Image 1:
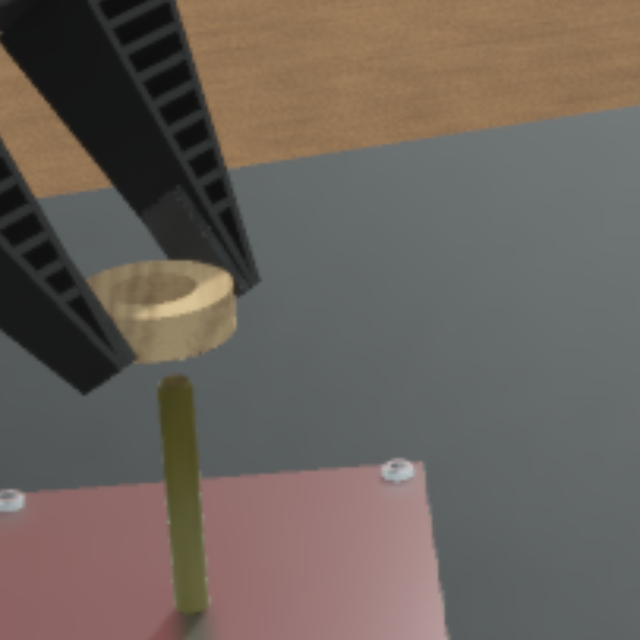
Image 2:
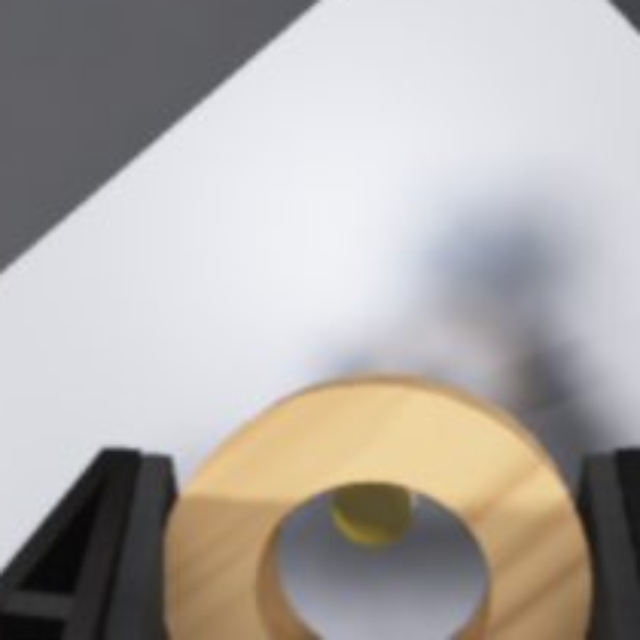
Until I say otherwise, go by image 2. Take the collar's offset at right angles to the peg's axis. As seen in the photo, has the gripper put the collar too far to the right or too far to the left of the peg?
It has put it too far to the right.
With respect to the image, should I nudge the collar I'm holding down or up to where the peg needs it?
up
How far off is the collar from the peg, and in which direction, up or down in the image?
1.7 mm down
